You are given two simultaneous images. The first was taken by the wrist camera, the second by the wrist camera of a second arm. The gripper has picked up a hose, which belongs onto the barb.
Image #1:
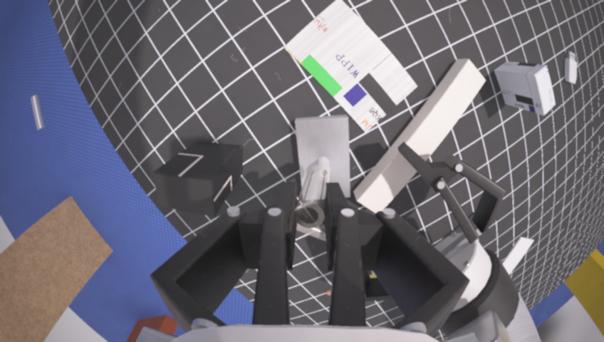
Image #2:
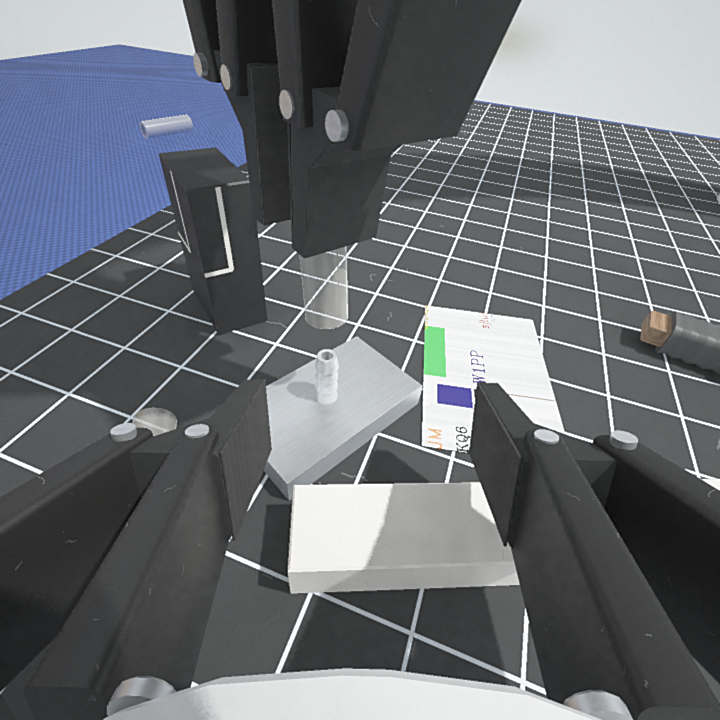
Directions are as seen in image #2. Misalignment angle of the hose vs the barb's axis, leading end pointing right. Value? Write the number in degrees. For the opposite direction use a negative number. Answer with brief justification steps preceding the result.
Leading end at [326, 317]
10 mm back along its center line: [325, 289]
If it were straight, that would be at [327, 291]
The difference has a component of 2.1 px left
At about 3.33 px/mm, that's 2.1 / 3.33 = 0.6 mm
Its tail end leans asin(0.6 / 10) = 3° that way, so its leading end points right
Answer: 3
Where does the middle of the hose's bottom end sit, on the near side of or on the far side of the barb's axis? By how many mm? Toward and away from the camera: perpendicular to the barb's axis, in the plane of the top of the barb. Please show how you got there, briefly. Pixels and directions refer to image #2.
Image #2: leading end at [326, 317], barb at [326, 355]
Image #1: leading end at [318, 175], barb at [324, 172]
Let g be the gap along the axis, d the offset away from image #2's camera, and s the offset to the right in image #2
s ≈ -0.2 mm
In image #2 it looks 12.0 mm out along the axis: 0.73 g + 0.69 d = 12.0
In image #1 it looks 1.2 mm out along the axis: 0.4 g - 0.64 d - 0.66 s = 1.2
Solving: g = 11.3 mm, d = 5.4 mm
Answer: far side, 5.4 mm
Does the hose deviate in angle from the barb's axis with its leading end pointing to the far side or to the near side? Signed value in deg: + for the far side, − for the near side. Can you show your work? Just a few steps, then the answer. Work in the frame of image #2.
Leading end at [326, 317]
10 mm back along its center line: [325, 289]
If it were straight, that would be at [327, 291]
The difference has a component of 1.8 px to the far side
At about 1.9 px/mm, that's 1.8 / 1.9 = 0.9 mm
Its tail end leans asin(0.9 / 10) = 5° that way, so its leading end points to the near side
Answer: -5
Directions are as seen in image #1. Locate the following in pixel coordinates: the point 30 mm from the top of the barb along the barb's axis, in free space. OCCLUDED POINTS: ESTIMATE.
[327, 195]
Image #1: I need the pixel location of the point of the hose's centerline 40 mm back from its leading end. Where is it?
[310, 211]
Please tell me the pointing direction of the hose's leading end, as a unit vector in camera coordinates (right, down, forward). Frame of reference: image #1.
[0.14, -0.38, 0.91]
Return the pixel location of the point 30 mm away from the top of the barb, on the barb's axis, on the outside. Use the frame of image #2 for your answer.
[328, 276]
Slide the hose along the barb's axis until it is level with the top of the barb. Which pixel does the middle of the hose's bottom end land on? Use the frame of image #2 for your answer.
[326, 344]
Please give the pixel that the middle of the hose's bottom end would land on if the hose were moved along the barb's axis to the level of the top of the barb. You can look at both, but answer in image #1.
[317, 168]
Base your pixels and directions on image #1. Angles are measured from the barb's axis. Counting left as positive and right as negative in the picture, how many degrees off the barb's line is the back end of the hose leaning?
7°
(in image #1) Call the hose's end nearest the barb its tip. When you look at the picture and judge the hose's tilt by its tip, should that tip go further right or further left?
The tip should go further left.
